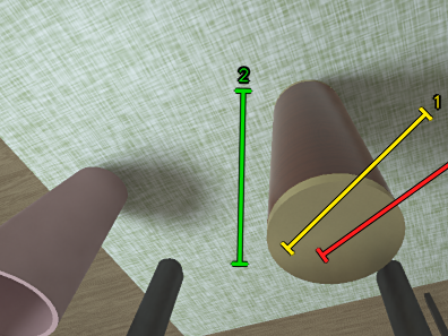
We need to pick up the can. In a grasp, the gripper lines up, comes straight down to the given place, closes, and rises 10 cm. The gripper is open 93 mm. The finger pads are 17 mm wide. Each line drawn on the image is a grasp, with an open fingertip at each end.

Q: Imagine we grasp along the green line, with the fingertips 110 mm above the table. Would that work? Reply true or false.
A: false
